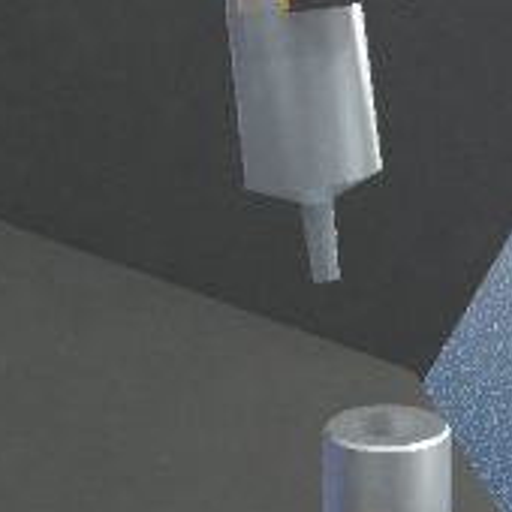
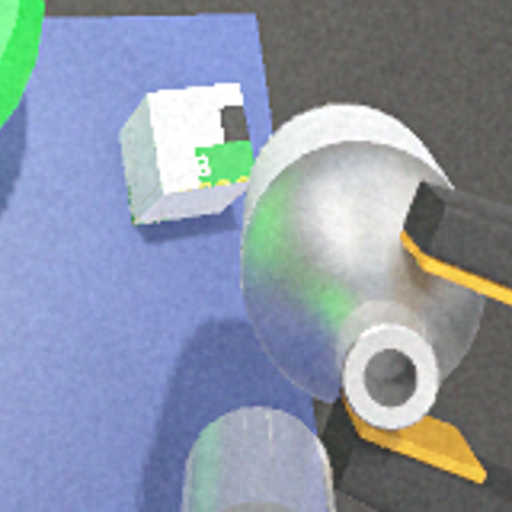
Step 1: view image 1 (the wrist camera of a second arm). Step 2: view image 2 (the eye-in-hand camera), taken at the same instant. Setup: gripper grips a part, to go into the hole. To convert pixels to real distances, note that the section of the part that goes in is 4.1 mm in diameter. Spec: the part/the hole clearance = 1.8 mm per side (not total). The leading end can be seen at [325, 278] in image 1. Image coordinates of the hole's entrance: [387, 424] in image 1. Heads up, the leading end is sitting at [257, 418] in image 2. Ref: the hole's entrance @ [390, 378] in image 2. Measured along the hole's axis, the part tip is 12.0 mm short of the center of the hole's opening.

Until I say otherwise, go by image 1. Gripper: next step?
Tilt the part's back end 7 degrees to the right and 4 degrees further from the camera, pivoting on its leading end. Move the part 7 mm to the right and 17 mm nearer to the camera. Then slide it straight in.
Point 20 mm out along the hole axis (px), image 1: [386, 235]
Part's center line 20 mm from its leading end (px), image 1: [307, 121]
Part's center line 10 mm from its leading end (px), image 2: [257, 465]
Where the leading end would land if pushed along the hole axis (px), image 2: [258, 381]
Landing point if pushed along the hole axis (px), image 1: [325, 378]
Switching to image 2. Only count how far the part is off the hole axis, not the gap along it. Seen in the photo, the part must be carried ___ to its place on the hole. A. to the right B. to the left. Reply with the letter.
A
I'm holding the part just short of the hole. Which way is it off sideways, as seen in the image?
Left.
